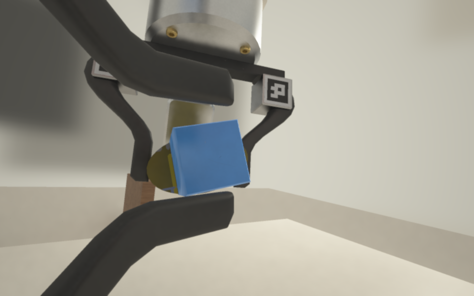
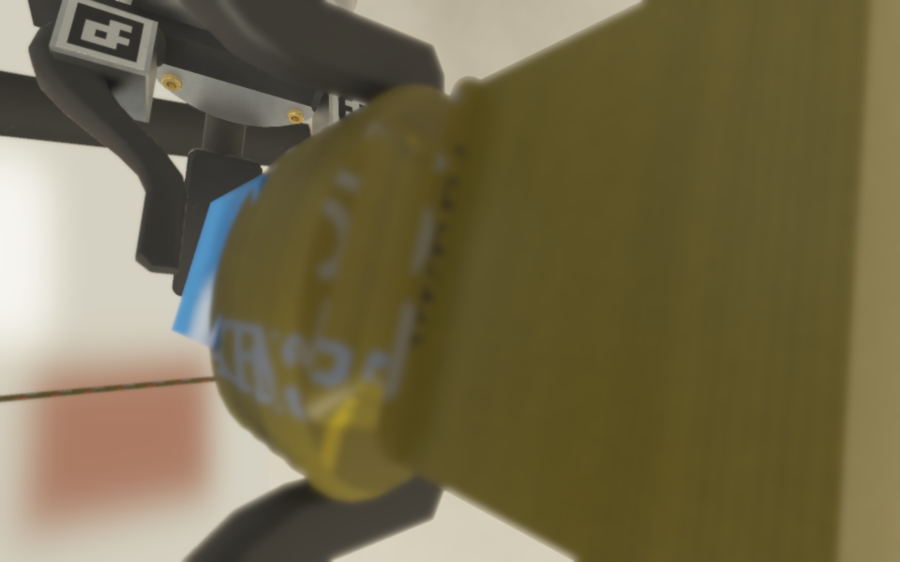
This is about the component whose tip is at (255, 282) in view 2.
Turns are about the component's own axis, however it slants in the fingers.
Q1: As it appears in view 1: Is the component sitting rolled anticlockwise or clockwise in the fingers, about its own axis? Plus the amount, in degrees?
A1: Anticlockwise, 15 degrees
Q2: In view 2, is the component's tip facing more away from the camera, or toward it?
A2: Away
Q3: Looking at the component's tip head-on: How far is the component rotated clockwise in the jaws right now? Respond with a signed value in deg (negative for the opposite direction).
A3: -15
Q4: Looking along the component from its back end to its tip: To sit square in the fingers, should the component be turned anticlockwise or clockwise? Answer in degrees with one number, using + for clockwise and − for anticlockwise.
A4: -15
